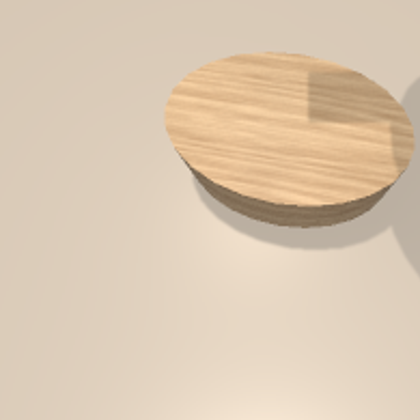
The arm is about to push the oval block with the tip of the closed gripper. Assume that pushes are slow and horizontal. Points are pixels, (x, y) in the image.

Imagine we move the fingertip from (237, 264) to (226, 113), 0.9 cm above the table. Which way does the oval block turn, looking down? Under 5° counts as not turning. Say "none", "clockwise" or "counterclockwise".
clockwise
